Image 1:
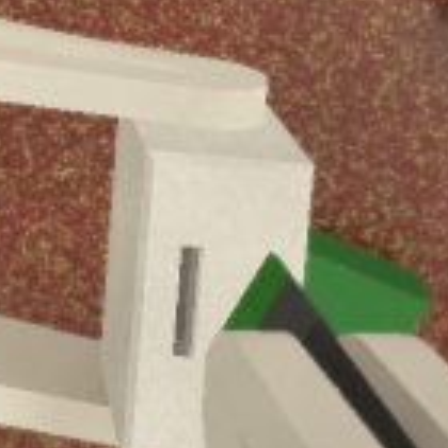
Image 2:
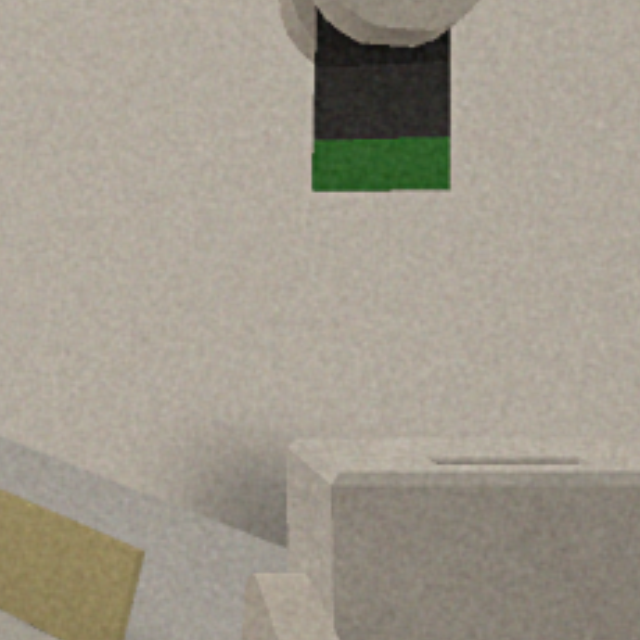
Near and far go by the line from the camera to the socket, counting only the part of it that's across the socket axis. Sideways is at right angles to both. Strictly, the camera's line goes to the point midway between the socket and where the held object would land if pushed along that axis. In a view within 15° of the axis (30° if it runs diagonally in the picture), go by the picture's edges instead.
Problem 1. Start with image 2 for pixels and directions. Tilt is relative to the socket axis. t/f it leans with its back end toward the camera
false
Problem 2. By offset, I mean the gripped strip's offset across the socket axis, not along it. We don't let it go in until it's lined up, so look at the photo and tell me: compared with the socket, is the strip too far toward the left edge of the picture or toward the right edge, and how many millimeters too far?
Toward the left edge, 9 mm
